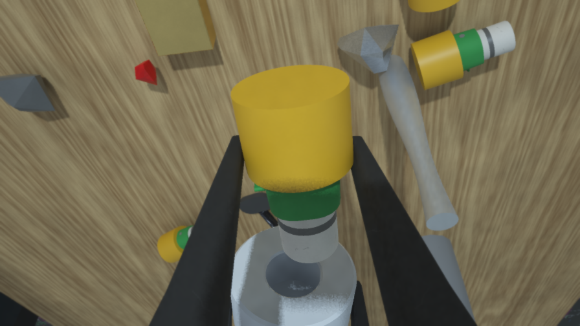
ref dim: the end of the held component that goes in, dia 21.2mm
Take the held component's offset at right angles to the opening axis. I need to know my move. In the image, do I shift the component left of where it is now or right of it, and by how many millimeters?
Left of it, 6 mm
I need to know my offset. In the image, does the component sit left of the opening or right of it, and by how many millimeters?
Right of it, 6 mm
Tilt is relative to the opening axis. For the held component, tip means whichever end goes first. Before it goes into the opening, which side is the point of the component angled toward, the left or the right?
It's angled toward the right.
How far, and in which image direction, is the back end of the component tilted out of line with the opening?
9.0° to the left
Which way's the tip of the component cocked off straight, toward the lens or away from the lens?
Toward
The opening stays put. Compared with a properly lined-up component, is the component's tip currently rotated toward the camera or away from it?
The tip is rotated 6.2° toward the camera.
